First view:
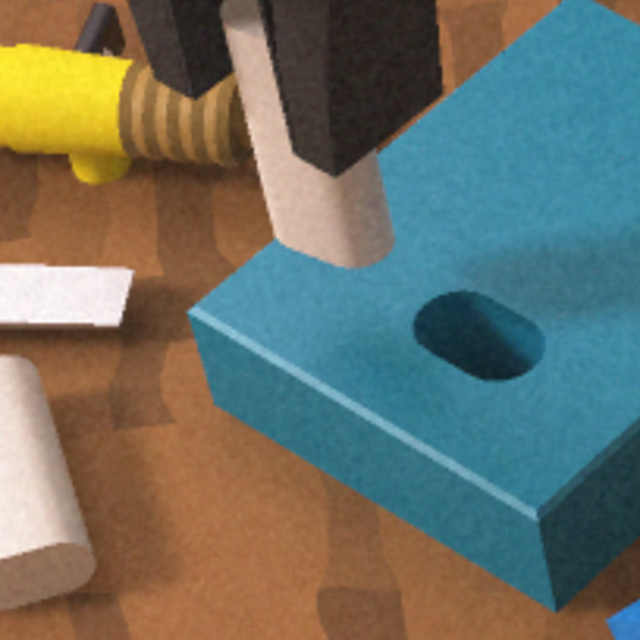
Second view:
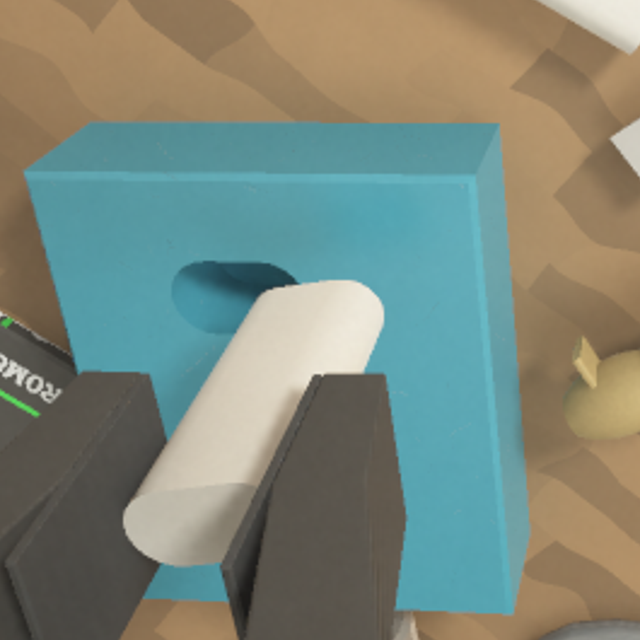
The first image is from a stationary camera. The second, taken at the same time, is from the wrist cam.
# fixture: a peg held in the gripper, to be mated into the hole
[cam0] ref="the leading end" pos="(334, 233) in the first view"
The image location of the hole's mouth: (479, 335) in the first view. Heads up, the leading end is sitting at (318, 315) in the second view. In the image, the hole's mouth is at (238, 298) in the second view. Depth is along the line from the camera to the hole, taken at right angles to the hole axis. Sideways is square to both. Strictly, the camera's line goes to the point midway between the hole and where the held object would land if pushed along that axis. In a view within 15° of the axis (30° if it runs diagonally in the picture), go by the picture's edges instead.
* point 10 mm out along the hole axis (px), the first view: (467, 280)
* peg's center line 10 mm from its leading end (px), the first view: (320, 173)
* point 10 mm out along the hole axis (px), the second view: (207, 339)
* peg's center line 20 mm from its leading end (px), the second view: (262, 423)
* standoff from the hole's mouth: 13.4 mm
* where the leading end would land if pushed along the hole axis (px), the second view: (350, 261)
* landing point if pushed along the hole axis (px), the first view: (352, 308)
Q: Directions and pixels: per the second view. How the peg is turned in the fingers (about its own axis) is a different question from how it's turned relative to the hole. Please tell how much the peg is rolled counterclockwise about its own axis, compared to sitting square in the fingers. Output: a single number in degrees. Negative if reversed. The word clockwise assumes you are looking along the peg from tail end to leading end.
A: 9
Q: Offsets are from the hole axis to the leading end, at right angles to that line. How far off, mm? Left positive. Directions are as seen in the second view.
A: -9.5 mm
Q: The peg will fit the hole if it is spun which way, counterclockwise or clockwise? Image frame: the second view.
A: clockwise
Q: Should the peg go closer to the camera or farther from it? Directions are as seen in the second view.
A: Farther
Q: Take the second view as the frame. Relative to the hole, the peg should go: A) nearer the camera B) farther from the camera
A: B
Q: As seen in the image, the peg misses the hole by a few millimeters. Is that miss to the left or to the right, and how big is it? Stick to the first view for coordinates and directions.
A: To the left, 14.9 mm
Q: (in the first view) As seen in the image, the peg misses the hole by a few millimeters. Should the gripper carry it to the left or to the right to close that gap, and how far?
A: To the right, 14.9 mm
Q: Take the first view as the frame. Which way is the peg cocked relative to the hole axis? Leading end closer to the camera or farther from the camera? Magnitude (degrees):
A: 2° closer
